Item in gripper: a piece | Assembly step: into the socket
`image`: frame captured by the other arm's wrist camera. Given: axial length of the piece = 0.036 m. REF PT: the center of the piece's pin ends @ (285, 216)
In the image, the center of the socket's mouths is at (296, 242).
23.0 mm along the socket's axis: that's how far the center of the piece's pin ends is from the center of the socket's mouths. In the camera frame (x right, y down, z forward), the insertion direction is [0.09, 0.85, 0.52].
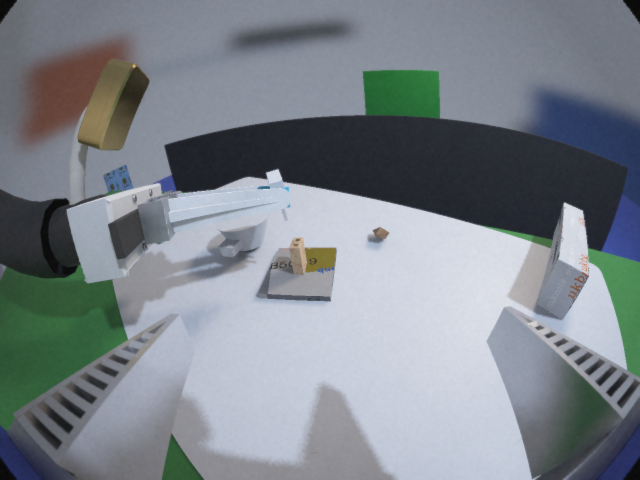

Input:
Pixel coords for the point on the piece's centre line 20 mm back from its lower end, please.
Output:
(279, 195)

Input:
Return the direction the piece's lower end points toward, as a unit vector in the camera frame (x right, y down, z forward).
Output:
[0.13, 0.70, 0.70]

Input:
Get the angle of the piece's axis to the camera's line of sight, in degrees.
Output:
53

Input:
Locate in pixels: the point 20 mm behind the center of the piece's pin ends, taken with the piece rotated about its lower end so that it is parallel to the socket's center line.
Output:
(280, 192)

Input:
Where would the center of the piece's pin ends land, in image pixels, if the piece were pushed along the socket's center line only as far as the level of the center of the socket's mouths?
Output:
(289, 242)

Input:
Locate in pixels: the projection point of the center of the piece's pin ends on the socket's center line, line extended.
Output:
(291, 216)

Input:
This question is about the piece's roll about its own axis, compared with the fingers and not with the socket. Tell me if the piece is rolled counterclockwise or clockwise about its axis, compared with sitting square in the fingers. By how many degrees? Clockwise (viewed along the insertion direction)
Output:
Unclear from this view: probably between 28° clockwise and 6° counterclockwise. I'd look again from closer, or from another side.

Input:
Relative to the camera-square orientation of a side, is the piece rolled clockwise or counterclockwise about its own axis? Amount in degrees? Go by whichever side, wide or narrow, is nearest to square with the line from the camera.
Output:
Can't tell exactly from this view: probably between 7° clockwise and 27° counterclockwise. A closer look or another angle would help.

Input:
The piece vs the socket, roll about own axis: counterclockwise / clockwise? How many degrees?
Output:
Can't tell exactly from this view: probably between 2° counterclockwise and 36° counterclockwise. A closer look or another angle would help.

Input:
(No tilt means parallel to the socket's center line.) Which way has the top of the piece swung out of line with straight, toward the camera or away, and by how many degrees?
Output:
Toward the camera, 13°

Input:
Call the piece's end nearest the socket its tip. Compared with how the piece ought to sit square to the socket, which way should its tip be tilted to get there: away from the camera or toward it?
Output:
Toward it
